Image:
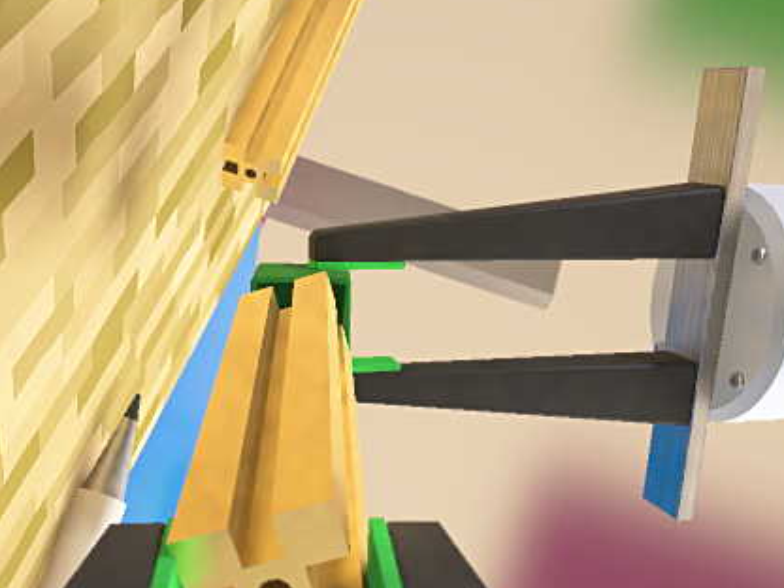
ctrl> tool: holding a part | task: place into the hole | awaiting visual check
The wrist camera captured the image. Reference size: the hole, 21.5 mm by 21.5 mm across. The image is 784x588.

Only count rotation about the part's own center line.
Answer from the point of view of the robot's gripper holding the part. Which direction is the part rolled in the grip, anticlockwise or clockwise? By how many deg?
Anticlockwise, 17°
